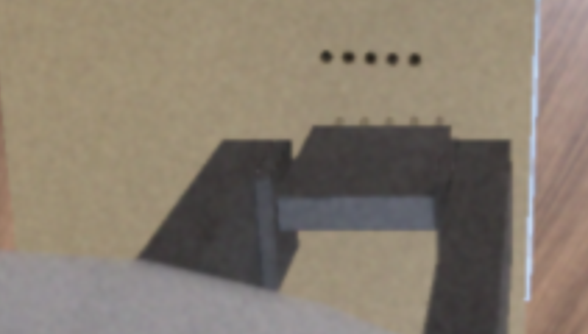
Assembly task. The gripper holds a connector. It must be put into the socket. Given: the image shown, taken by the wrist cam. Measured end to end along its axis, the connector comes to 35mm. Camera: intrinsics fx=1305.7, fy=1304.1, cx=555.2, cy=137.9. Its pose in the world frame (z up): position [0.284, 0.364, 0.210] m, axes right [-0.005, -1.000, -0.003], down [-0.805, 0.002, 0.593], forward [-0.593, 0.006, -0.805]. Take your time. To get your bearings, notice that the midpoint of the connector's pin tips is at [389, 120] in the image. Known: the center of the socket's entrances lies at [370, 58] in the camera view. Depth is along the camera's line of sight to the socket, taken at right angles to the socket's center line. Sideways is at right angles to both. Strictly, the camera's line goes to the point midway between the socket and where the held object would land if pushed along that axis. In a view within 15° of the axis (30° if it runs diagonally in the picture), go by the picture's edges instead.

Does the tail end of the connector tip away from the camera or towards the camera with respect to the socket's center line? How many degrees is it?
0°
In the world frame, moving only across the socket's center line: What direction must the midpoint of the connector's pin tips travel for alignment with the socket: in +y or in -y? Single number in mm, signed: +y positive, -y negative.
5.8
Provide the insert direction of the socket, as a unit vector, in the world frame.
[-0.30, 0.01, -0.95]
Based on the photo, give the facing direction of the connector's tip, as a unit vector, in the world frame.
[-0.30, 0.01, -0.95]
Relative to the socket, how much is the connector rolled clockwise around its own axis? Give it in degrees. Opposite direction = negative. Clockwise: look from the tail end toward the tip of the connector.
-2
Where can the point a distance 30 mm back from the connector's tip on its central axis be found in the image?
[361, 198]
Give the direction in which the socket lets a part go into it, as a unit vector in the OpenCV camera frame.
[-0.01, -0.32, 0.95]
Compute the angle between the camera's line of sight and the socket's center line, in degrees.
17°
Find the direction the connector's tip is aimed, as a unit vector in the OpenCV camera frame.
[-0.01, -0.32, 0.95]
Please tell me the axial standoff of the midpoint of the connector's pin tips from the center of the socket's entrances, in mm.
25.2 mm
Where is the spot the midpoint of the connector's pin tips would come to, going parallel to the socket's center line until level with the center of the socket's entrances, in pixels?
[407, 72]
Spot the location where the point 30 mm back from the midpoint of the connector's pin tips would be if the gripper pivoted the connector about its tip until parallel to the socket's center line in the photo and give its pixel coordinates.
[361, 198]
